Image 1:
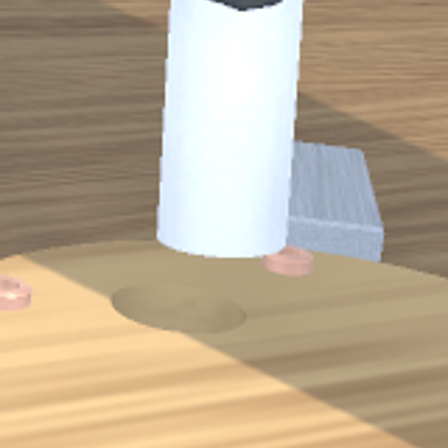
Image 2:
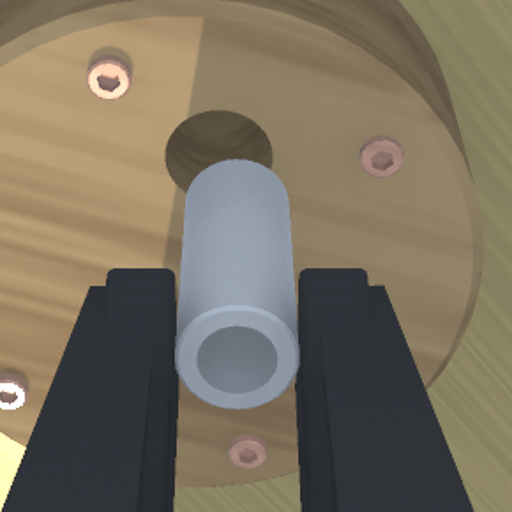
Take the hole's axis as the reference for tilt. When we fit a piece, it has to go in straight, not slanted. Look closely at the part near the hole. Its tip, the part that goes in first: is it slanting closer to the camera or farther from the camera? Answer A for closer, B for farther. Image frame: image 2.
B

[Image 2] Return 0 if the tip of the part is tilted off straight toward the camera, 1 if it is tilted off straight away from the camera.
1

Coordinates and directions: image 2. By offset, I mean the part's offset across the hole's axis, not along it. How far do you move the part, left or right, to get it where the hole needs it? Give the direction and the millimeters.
2 mm left

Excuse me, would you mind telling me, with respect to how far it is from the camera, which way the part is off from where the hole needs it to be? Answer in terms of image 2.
Too far from the camera

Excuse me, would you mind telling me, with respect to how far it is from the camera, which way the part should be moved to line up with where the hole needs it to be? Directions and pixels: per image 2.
Nearer the camera

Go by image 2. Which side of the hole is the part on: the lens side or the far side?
the far side
